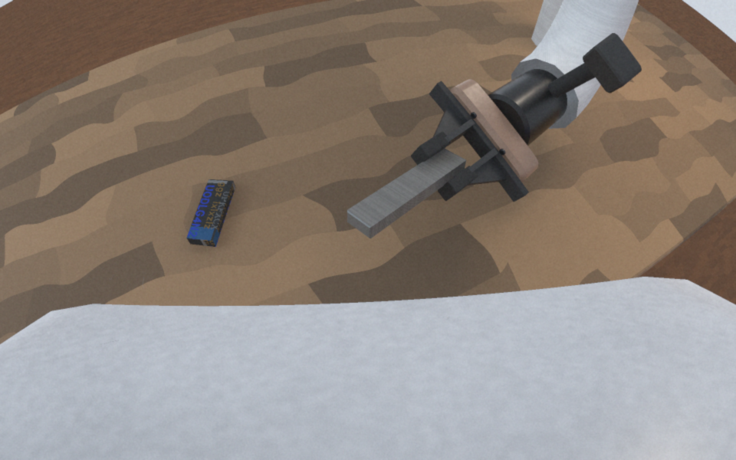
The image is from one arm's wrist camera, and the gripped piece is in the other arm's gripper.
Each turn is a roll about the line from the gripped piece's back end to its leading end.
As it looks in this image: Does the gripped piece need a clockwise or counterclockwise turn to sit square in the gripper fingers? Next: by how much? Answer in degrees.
Clockwise, 31°
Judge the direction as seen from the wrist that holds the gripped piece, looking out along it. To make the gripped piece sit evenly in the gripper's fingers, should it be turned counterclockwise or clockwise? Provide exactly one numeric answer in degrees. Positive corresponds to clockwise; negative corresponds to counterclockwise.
-31
